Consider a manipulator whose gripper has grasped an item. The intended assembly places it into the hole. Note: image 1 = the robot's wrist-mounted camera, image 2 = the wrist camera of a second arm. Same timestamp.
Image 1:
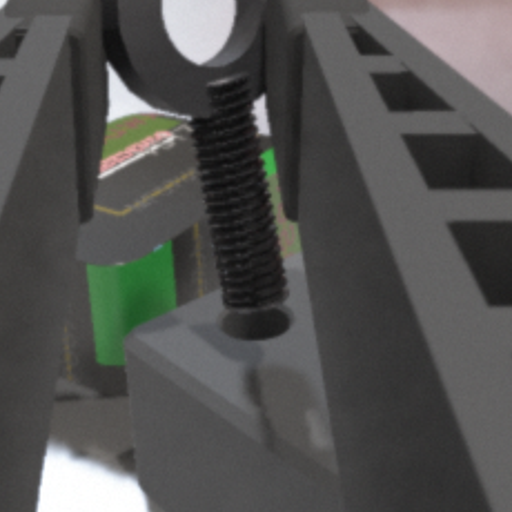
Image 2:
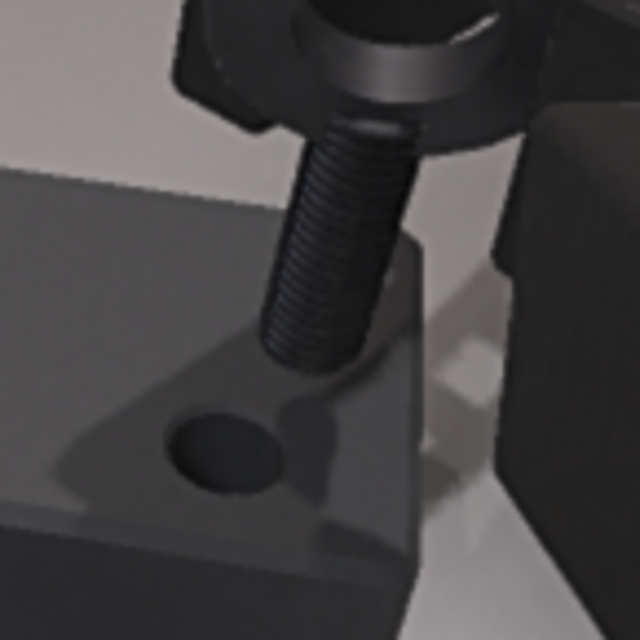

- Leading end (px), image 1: (256, 300)
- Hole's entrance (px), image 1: (255, 319)
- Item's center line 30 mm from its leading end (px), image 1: (207, 45)
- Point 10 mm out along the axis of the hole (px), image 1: (251, 246)
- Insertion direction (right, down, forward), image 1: [0.07, 0.95, 0.30]
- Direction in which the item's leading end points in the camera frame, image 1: [0.19, 0.97, 0.15]
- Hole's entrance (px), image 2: (228, 448)
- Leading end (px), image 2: (310, 335)
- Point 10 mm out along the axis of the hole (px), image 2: (250, 348)
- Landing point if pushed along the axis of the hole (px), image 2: (293, 404)
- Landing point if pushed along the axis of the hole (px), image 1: (259, 352)
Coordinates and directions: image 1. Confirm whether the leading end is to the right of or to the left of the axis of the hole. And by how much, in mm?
0 mm
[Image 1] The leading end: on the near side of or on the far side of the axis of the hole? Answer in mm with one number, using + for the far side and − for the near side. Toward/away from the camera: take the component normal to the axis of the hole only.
-7
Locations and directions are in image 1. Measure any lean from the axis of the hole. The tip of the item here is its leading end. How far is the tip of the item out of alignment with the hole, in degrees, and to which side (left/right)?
7 degrees, right
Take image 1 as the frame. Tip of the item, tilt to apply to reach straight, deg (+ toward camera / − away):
-9°
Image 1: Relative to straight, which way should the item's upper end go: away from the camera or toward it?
Its upper end should go toward the camera.
